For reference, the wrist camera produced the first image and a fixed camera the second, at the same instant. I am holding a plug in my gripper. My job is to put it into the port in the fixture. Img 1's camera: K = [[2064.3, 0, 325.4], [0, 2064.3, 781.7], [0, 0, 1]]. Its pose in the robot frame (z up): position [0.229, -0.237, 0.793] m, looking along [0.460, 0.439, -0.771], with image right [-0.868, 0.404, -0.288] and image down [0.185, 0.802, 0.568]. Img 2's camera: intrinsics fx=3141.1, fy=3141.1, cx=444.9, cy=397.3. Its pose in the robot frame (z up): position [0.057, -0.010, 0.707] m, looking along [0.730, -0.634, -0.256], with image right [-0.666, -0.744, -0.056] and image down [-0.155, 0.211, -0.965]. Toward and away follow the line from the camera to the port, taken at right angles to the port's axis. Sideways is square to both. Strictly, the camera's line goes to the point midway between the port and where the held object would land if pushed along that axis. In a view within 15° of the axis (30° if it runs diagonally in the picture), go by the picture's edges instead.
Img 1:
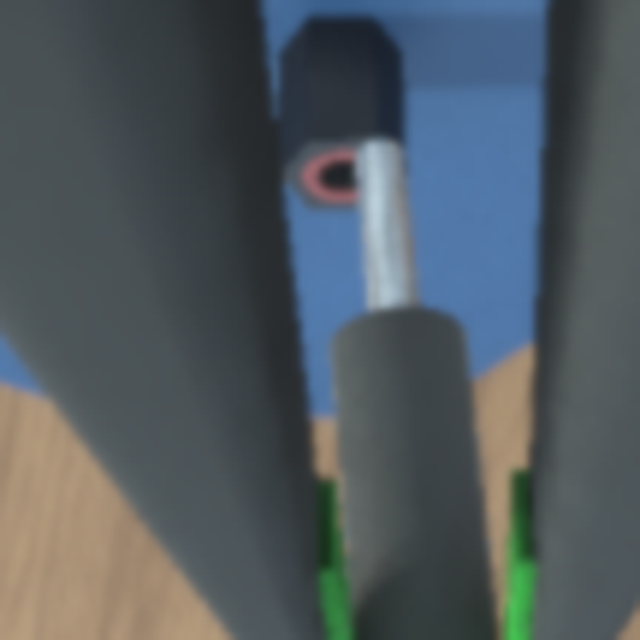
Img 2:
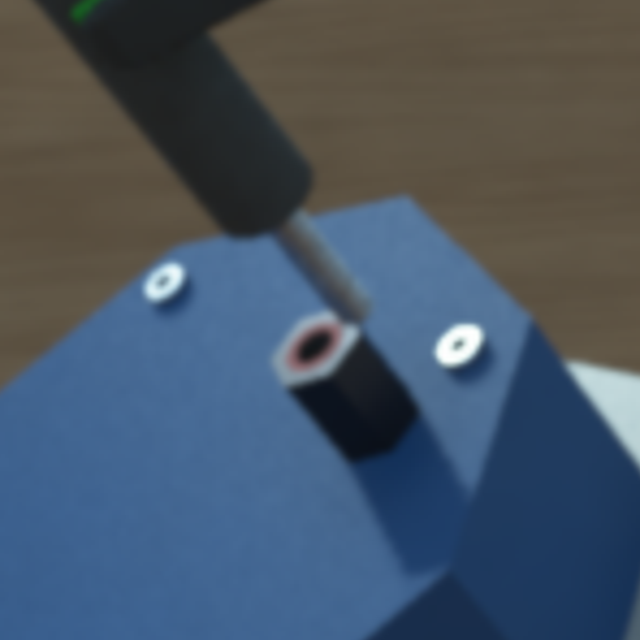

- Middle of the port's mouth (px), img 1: (343, 176)
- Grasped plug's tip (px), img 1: (379, 150)
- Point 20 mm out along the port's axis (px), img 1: (348, 386)
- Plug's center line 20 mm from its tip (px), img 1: (400, 366)
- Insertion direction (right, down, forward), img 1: [-0.02, -0.94, 0.34]
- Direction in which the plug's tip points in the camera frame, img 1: [-0.07, -0.94, 0.34]
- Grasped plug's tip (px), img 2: (359, 315)
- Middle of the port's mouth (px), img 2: (314, 346)
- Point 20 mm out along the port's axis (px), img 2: (206, 213)
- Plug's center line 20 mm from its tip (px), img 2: (255, 184)
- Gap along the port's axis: 2 mm
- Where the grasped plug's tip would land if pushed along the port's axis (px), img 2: (368, 327)
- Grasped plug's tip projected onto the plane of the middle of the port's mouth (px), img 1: (378, 131)
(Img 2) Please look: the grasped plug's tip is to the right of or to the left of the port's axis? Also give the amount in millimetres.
5 mm right
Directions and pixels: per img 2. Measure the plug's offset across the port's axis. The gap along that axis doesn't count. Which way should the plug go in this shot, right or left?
It should go left.
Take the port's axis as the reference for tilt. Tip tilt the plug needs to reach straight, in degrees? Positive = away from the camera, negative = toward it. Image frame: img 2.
-3°
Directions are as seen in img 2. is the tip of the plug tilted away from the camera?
yes
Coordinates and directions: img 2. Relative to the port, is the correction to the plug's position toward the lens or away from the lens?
Away from the lens
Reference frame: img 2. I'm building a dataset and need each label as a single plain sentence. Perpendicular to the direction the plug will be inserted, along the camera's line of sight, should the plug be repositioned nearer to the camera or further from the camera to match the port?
It should be repositioned further from the camera.
